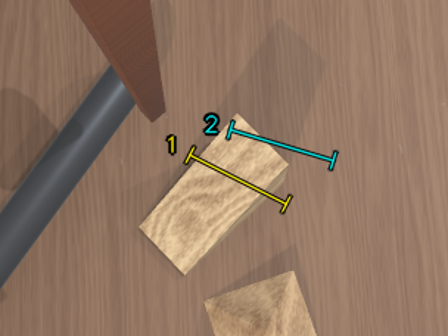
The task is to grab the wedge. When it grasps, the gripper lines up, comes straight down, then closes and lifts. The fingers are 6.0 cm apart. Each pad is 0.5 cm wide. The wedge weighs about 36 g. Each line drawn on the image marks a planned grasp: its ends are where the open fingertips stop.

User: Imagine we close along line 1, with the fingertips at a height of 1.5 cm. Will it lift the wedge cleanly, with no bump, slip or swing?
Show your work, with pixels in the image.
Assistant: Open fingertips: [189, 155] and [286, 204]
Way in: clear.
The fingers overlap it by 1.7 cm from their tips.
Width at the pads: 4.1 cm
Once gripped, the pads press on it about 20° from head-on.
Weight: about 36 g
Center of mass: [225, 186], 0.8 cm horizontally from the middle of where it's gripped
The pads can hold that.
Answer: Yes.
